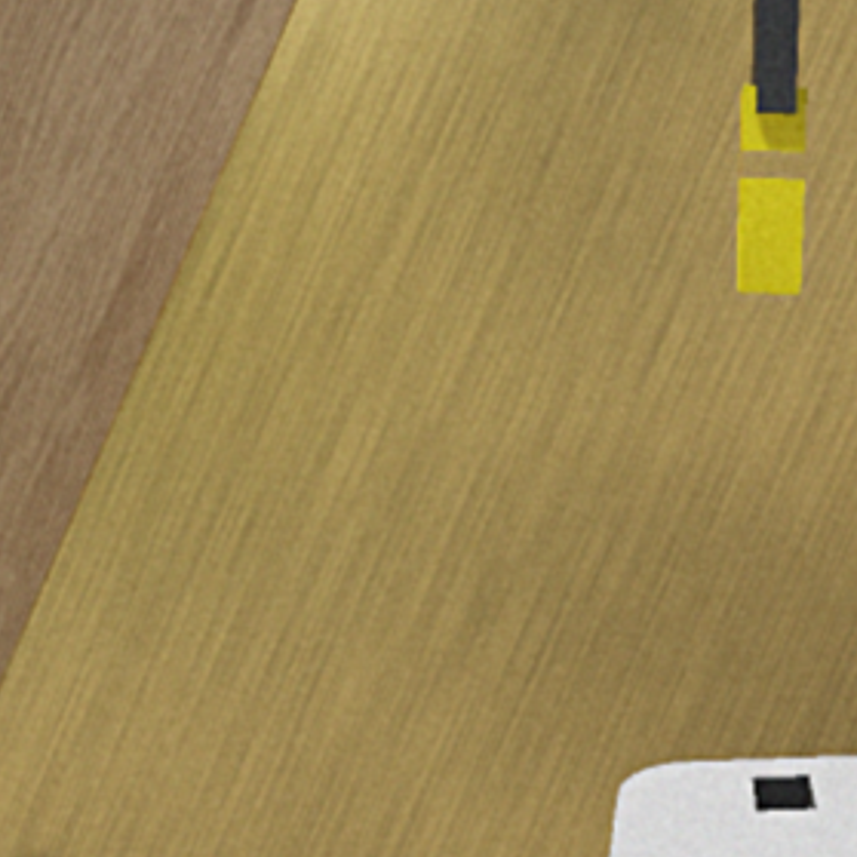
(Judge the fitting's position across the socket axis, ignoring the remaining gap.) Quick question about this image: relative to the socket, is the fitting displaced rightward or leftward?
It's displaced leftward.

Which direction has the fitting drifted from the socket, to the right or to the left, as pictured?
It has drifted to the left.

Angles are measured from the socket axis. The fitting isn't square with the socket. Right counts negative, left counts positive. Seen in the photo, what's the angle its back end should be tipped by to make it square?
2°

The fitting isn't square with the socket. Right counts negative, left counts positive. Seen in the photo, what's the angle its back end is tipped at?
-2°
